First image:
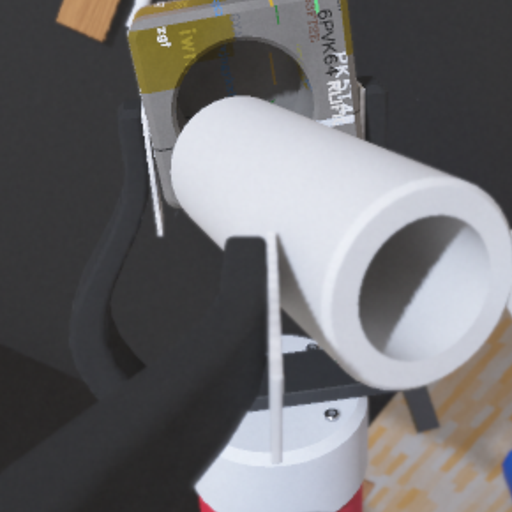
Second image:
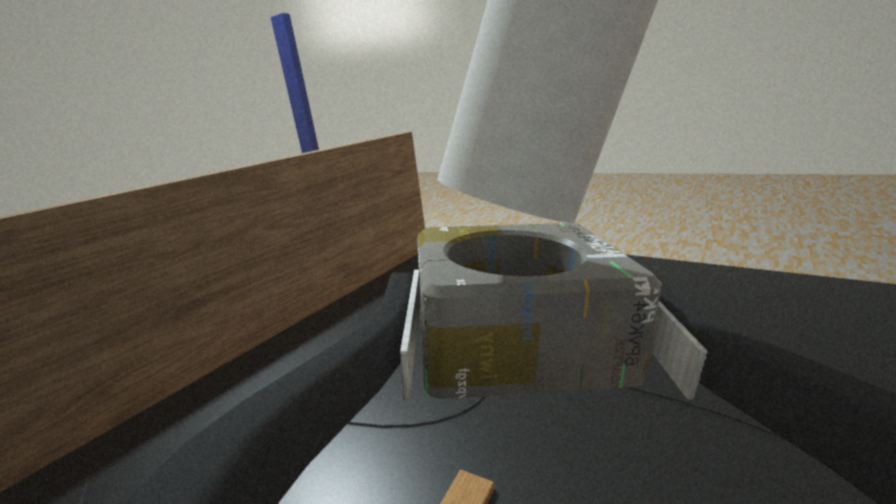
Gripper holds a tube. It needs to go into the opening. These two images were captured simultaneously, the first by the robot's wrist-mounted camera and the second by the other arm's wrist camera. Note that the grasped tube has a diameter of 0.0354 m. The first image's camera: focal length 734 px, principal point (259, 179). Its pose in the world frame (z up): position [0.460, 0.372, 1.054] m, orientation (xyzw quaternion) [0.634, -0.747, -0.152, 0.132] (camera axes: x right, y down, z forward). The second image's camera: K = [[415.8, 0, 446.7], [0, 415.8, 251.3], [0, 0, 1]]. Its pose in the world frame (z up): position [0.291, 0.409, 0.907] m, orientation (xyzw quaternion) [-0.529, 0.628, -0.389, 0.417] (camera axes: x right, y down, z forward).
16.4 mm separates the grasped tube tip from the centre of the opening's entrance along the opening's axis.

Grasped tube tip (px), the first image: (238, 165)
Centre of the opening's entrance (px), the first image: (246, 110)
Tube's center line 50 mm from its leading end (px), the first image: (330, 226)
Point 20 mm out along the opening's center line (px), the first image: (253, 133)
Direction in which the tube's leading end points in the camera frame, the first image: [-0.38, -0.25, 0.89]
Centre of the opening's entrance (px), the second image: (513, 249)
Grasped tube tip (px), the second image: (505, 199)
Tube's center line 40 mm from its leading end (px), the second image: (560, 29)
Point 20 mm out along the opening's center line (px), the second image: (517, 178)
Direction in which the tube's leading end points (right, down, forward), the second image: [-0.28, 0.93, 0.25]
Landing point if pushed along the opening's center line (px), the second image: (502, 260)
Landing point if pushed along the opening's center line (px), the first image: (233, 145)
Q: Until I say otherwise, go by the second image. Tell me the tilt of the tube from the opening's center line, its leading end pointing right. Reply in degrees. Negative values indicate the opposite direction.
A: -16
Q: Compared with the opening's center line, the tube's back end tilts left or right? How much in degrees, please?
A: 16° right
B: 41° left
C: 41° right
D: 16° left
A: A
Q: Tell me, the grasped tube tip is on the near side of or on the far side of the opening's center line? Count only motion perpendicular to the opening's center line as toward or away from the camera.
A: Near side
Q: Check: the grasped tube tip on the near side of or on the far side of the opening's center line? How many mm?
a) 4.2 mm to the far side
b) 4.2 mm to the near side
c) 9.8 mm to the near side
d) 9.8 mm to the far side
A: c
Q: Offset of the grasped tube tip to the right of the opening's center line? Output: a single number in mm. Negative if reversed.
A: -2.8
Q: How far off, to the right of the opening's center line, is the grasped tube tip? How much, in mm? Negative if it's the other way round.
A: -2.8
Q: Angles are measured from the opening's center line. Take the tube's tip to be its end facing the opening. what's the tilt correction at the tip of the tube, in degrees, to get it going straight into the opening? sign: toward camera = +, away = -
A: -6°
